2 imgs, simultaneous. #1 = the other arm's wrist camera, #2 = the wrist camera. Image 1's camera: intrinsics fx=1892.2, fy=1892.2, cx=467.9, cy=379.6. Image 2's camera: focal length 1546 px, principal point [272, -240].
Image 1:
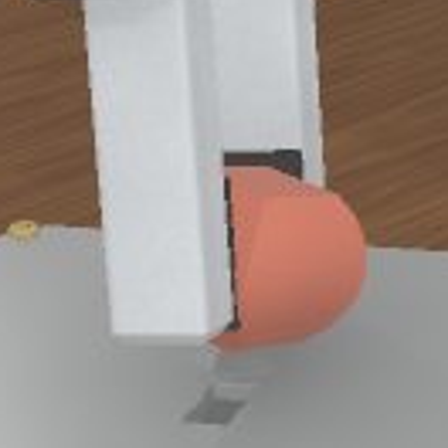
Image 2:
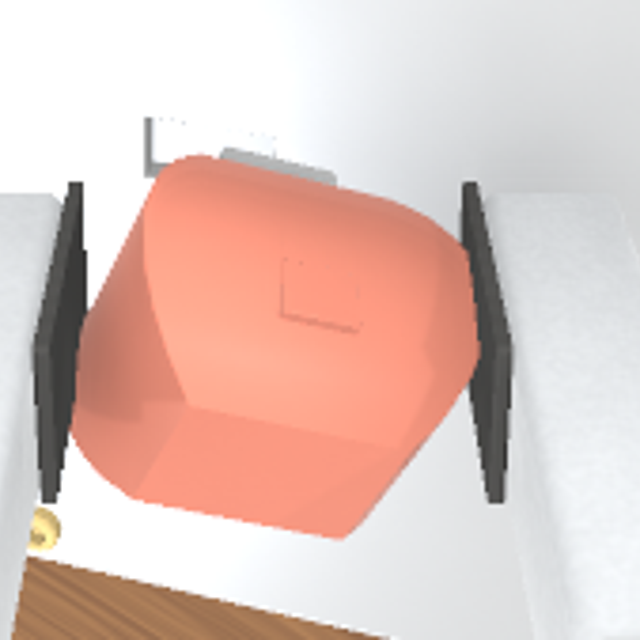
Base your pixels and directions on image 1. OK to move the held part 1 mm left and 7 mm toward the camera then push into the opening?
Not yet. Swing the held part's rear end 18° left and 7° toward the camera, pivoting on its tip. Twist it 20° counterclockwise, as seen from its rear end. Then make that move, and slide it straight in.

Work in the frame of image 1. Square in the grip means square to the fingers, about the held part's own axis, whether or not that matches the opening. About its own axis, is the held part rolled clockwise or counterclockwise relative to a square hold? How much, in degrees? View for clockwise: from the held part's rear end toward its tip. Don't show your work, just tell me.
Clockwise, 20°
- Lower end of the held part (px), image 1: [223, 363]
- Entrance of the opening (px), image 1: [219, 403]
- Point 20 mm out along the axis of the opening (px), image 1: [207, 285]
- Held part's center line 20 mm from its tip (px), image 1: [251, 243]
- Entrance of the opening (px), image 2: [208, 158]
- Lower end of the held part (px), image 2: [269, 176]
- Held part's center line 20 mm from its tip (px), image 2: [269, 363]
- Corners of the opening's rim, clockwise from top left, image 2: [145, 117], [273, 138], [271, 199], [145, 177]
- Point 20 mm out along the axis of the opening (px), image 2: [147, 293]
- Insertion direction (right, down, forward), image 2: [0.23, -0.36, 0.90]
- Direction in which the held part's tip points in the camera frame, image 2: [0.00, -0.59, 0.81]
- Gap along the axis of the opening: 3 mm
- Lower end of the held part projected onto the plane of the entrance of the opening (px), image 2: [277, 155]
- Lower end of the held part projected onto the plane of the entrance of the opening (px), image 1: [224, 382]

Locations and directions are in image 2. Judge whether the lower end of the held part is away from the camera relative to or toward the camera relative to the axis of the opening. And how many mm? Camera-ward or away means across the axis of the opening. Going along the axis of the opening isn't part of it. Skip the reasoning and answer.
Toward, 4 mm

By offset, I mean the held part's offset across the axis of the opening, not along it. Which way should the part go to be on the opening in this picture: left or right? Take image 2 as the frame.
left

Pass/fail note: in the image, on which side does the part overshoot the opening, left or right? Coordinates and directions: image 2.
Right

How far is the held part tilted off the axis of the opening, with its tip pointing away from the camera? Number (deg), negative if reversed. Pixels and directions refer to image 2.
-9

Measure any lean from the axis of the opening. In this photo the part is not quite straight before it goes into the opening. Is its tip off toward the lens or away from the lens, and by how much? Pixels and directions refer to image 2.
Toward the lens, 9°
